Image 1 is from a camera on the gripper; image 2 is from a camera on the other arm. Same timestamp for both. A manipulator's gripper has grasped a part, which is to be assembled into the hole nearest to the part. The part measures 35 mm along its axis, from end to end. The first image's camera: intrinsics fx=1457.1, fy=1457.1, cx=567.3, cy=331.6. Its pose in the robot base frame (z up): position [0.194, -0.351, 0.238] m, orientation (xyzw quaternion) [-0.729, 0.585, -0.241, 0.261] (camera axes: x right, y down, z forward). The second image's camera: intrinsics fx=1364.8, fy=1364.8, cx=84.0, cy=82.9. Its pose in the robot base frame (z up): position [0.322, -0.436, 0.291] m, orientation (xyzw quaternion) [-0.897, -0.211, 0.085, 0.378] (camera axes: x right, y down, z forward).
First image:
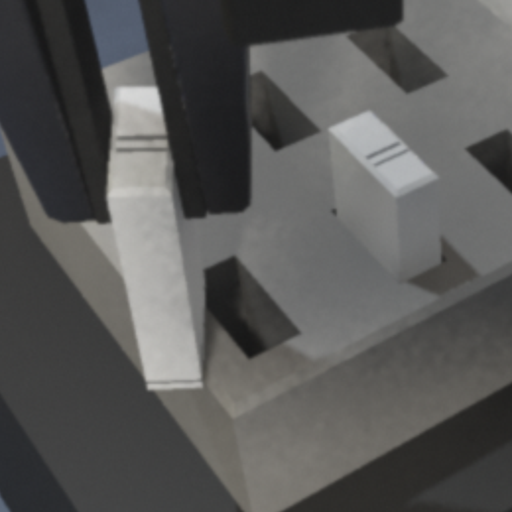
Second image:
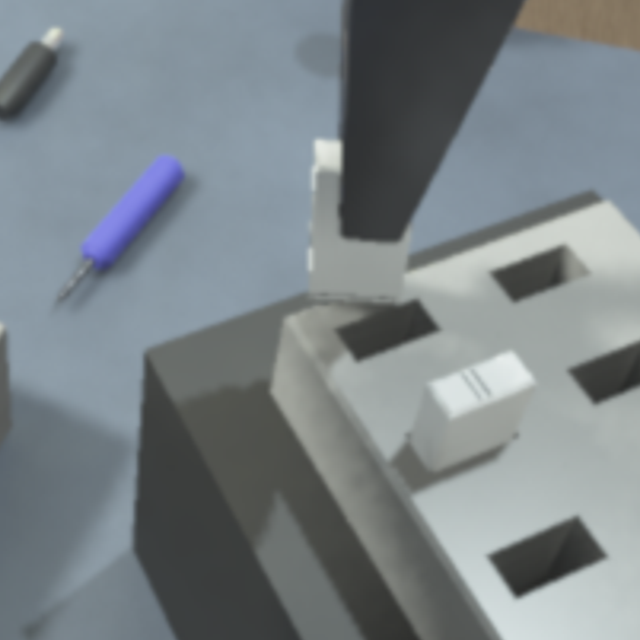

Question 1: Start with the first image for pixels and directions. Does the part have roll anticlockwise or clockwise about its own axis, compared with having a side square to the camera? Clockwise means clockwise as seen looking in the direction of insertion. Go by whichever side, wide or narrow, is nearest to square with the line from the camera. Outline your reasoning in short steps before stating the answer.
Across its tip, its midline runs from (156, 339) to (199, 338)
Square to the camera, that would run from (157, 342) to (198, 335)
So it's rolled about 10° clockwise
So: clockwise
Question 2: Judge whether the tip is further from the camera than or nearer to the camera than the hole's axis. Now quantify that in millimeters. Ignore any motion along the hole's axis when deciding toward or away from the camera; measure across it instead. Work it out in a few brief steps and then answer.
The first image: tip at (178, 339), hole at (241, 305)
The second image: tip at (353, 287), hole at (387, 329)
Let g be the gap along the axis, d the offset away from the first image's camera, and s the offset to the right in the first image
s ≈ -8.3 mm
In the first image it looks -2.7 mm out along the axis: 0.69 g + 0.73 d + 0.02 s = -2.7
In the second image it looks -7.3 mm across the axis (right is positive): 0.91 d + 0.41 s = -7.3
Solving: g = 0.9 mm, d = -4.3 mm
So: 4.3 mm nearer
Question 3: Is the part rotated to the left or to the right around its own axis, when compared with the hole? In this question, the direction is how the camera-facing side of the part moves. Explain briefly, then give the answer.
Across its tip, its midline runs from (156, 339) to (199, 338)
Matched to the hole, that would run from (159, 348) to (196, 330)
So it's rolled about 30° to the left
So: left
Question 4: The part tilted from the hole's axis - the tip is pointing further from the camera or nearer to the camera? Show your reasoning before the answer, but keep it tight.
Tip at (178, 339)
30 mm back along its center line: (148, 170)
If it were straight, that would be at (134, 154)
The difference has a component of 17.5 px nearer to the camera
At about 6.22 px/mm, that's 17.5 / 6.22 = 2.8 mm
Its back end leans asin(2.8 / 30) = 5° that way, so its tip points further from the camera
So: further
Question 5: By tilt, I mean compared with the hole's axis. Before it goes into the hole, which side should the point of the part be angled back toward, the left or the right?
It should be angled back toward the right.
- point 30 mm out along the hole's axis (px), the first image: (208, 122)
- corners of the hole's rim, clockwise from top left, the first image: (183, 278), (235, 254), (302, 333), (248, 360)
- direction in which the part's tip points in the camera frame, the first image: [-0.11, 0.60, 0.79]
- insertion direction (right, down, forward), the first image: [-0.05, 0.66, 0.75]
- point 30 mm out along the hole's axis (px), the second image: (419, 214)
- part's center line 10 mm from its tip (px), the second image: (357, 253)
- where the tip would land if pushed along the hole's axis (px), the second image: (353, 290)
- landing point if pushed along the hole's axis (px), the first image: (179, 343)
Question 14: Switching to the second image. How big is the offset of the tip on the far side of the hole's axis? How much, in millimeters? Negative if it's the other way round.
6.1
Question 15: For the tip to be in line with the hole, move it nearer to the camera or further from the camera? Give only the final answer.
nearer
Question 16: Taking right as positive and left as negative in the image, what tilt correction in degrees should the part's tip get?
-4°
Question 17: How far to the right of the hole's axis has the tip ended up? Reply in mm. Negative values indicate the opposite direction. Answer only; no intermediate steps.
-7.2
